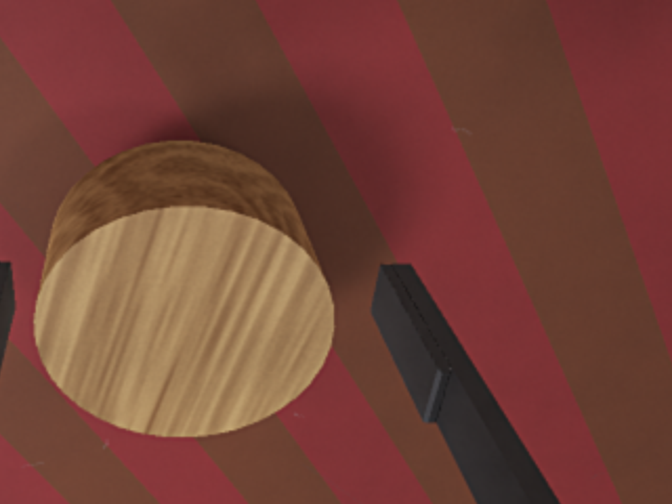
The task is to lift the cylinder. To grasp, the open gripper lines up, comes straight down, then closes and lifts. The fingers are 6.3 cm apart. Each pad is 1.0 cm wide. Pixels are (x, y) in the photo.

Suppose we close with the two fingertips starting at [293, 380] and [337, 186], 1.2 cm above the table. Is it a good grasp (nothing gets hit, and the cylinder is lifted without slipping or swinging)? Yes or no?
No
